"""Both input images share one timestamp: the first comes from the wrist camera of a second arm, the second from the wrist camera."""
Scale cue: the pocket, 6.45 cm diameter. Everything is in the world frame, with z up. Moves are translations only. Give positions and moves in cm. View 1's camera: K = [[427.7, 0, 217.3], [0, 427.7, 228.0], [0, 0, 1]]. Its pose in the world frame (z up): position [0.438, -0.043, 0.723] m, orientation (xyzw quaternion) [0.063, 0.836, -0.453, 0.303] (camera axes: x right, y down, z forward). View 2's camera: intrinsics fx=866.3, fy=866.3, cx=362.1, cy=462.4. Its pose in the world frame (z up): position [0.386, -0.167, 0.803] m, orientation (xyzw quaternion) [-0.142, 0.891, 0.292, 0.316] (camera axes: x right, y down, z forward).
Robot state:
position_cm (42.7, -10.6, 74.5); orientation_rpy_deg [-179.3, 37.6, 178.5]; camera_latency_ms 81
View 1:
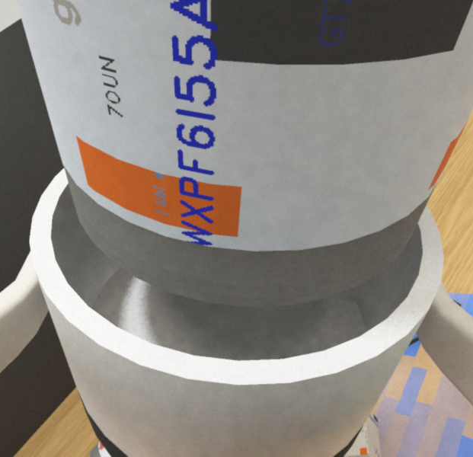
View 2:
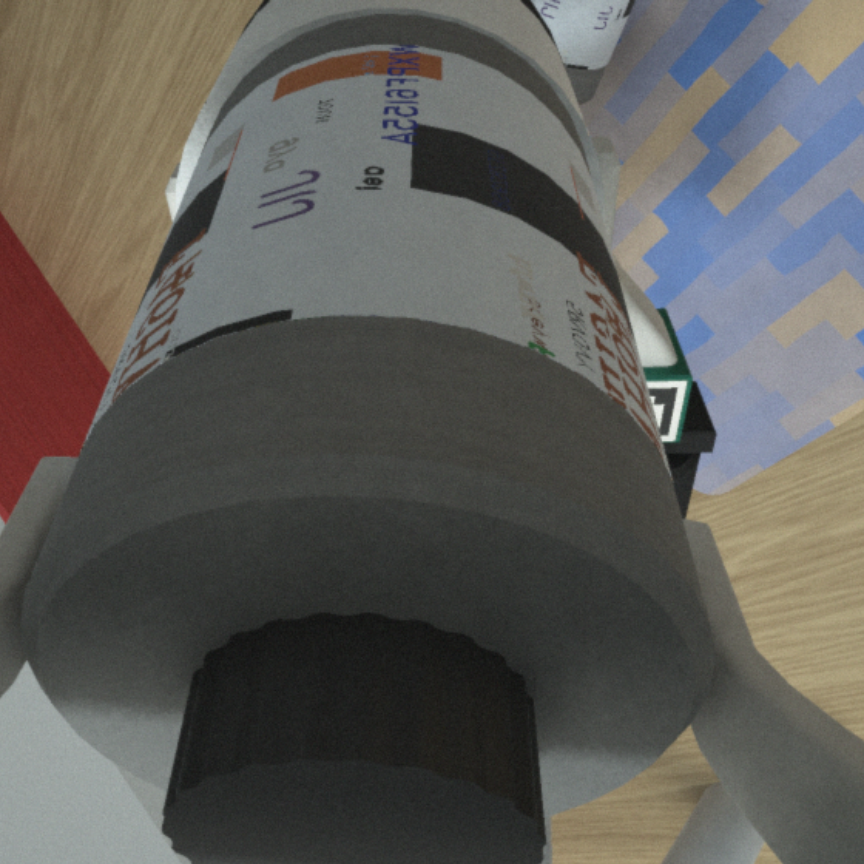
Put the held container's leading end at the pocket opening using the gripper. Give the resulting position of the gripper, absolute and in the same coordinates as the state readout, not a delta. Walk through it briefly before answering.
Now at (42.7, -10.6, 74.5)
Move by (0.2, 0.6, -0.2)
x: 42.7 + 0.2 = 42.9
y: -10.6 + 0.6 = -10.0
z: 74.5 - 0.2 = 74.3
Final answer: (42.9, -10.0, 74.3)
